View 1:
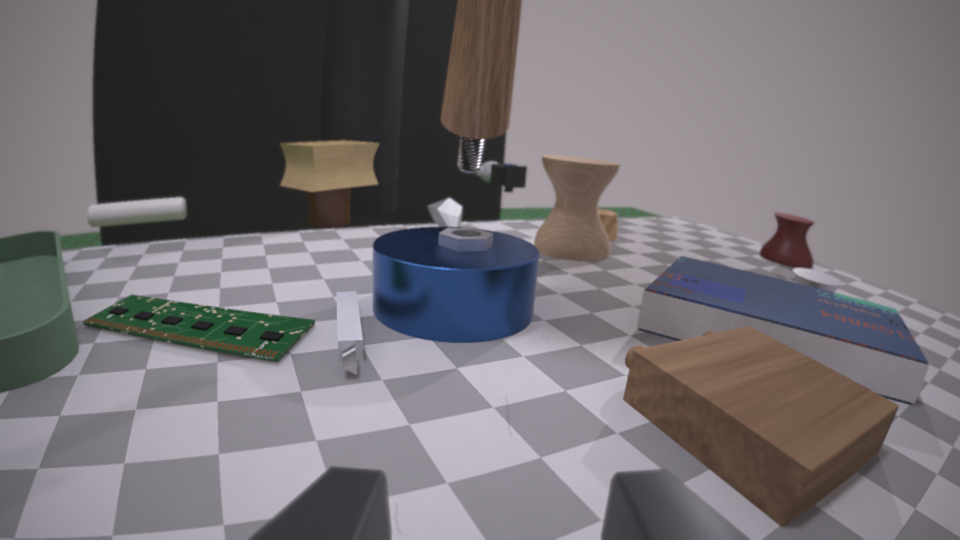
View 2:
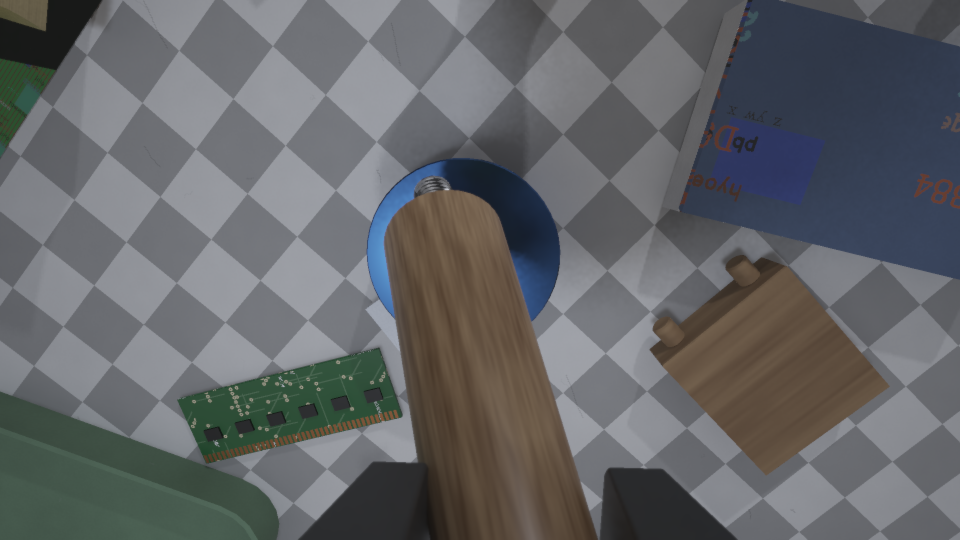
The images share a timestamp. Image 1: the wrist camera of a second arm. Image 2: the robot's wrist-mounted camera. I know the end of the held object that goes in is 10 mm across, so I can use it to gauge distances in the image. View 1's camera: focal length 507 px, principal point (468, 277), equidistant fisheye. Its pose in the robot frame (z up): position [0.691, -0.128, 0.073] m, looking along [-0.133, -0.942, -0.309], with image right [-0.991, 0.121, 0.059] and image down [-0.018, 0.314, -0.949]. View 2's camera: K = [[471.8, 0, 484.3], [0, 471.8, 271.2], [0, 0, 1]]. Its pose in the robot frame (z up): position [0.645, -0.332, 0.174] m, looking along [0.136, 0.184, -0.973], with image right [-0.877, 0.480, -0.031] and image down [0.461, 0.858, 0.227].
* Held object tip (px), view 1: (469, 166)
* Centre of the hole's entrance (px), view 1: (466, 233)
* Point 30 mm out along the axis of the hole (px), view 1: (471, 152)
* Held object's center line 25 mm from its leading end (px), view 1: (476, 113)
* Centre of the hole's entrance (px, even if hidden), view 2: (471, 255)
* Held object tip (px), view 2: (432, 192)
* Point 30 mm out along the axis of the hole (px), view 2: (464, 278)
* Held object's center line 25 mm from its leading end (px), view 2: (446, 251)
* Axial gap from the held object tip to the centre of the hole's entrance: 22.7 mm
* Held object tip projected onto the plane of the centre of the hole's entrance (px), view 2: (443, 187)
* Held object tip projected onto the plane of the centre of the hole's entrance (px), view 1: (466, 220)
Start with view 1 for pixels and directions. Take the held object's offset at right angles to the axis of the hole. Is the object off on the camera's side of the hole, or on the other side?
the other side
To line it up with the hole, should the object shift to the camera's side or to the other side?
the camera's side
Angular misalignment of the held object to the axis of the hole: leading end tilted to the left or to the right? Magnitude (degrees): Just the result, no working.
2.9° left
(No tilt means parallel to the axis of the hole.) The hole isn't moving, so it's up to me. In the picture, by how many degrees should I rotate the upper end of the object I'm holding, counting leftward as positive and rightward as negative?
2.9°
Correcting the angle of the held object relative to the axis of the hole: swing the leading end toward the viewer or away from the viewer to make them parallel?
Toward
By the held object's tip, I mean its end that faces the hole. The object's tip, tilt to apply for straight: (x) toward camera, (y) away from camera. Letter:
x
